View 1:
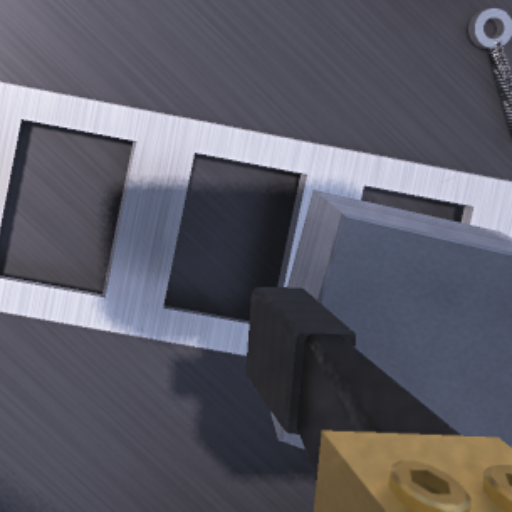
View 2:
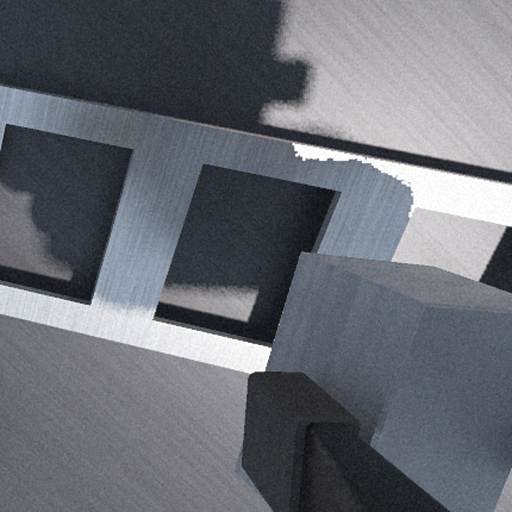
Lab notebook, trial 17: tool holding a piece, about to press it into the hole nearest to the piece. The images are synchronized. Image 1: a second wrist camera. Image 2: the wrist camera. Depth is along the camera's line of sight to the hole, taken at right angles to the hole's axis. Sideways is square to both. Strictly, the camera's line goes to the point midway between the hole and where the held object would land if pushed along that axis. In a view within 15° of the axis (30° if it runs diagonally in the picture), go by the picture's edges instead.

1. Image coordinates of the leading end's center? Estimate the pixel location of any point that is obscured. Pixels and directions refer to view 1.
x=370, y=310
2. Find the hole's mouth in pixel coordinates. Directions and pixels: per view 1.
x=235, y=241
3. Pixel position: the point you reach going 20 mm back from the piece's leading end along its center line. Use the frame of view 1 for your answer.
x=410, y=358
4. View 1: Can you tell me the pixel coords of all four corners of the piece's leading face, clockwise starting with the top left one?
x=314, y=192, x=492, y=232, x=428, y=433, x=264, y=378
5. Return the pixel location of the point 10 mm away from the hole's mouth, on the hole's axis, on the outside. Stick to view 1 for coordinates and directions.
x=254, y=250
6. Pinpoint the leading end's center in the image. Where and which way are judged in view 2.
x=331, y=367
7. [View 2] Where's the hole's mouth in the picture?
x=241, y=259
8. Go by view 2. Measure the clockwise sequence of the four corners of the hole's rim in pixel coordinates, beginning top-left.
x=203, y=163, x=342, y=191, x=277, y=349, x=152, y=320
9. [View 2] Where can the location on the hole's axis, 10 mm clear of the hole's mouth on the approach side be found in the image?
x=254, y=275
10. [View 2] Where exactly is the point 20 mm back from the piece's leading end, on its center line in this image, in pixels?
x=443, y=435
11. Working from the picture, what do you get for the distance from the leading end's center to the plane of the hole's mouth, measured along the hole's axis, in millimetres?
52 mm
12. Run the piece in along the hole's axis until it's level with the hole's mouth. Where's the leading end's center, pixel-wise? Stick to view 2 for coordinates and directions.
x=242, y=257
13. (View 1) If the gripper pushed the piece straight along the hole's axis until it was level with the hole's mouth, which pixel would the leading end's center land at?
x=234, y=243
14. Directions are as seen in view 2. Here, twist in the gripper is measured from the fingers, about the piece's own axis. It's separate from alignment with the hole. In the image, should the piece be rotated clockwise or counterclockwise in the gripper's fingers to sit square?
counterclockwise
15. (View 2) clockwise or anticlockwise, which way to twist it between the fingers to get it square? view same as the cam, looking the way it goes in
anticlockwise
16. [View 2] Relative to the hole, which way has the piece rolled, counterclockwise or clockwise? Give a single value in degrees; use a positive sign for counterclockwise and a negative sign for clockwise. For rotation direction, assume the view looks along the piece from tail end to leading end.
0
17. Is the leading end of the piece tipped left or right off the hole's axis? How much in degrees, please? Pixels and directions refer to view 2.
left, 23°
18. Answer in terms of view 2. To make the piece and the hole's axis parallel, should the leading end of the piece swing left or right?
right
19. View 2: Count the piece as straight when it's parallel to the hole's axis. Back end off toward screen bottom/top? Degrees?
Toward screen top, 3°
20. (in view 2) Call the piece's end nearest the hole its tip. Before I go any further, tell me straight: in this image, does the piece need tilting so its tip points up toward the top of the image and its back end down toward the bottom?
Yes
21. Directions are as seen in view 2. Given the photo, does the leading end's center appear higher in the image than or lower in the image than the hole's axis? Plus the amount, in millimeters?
higher, 1 mm
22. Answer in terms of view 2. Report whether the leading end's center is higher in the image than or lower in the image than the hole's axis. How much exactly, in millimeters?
higher, 1 mm
